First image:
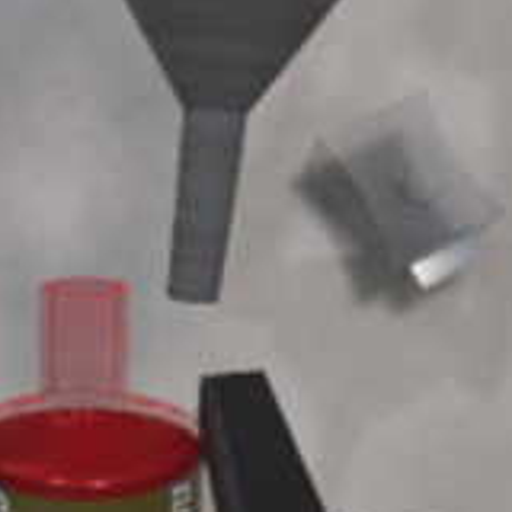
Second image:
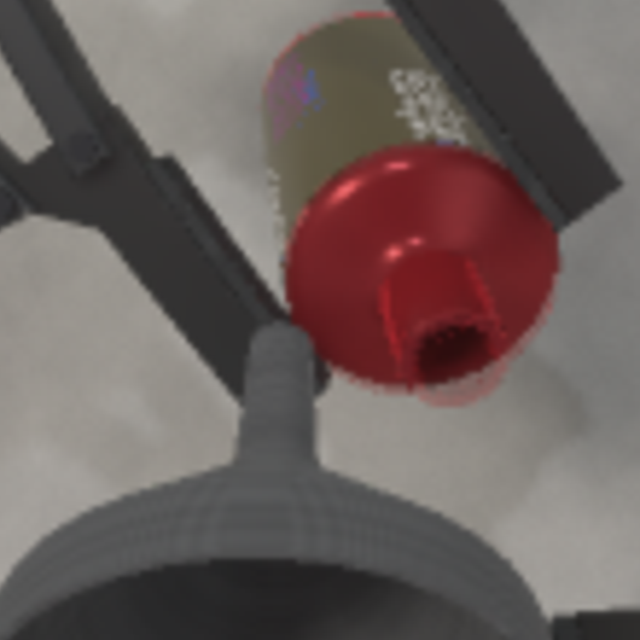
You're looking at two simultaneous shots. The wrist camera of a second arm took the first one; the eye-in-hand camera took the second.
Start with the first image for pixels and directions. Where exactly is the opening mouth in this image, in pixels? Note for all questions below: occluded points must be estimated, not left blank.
(83, 286)
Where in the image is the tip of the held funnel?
(192, 298)
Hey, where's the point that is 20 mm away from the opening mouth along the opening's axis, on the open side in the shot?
(83, 168)
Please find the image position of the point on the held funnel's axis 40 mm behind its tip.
(223, 32)
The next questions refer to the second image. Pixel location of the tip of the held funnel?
(280, 349)
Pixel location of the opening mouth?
(455, 361)
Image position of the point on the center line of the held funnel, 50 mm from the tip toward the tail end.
(269, 620)
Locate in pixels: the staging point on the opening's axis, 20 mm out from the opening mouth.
(483, 437)
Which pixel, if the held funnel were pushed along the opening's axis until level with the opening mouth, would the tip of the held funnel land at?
(280, 343)
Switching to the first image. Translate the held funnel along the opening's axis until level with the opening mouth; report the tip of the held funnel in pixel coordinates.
(192, 309)
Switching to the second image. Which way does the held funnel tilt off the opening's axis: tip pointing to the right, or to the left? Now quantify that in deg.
Right, 6°
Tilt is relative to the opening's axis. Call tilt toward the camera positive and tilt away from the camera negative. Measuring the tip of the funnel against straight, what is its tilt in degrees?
+5°
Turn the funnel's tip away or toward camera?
away
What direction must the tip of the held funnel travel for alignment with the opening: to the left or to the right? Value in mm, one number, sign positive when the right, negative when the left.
20.6
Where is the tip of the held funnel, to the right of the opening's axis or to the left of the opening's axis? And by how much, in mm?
Left, 20.6 mm
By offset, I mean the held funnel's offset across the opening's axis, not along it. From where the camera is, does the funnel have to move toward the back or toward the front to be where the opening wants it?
back
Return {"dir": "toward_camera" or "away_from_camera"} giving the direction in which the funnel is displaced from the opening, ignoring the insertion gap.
{"dir": "toward_camera"}
